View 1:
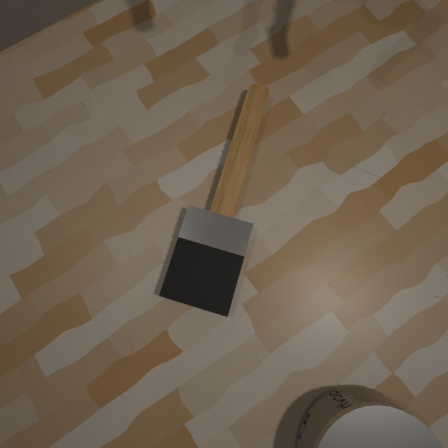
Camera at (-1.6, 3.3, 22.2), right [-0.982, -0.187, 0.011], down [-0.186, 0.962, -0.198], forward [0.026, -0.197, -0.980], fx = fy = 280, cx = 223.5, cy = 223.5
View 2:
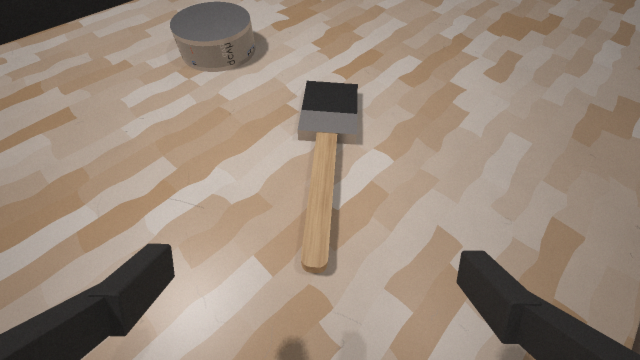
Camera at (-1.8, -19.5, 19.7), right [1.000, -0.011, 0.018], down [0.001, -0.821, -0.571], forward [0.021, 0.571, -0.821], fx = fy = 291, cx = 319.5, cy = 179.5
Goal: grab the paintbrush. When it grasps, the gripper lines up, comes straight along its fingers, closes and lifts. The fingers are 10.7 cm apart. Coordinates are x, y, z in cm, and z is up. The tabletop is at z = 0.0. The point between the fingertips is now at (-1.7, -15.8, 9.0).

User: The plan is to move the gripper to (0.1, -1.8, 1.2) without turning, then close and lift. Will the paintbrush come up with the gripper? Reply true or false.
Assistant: true
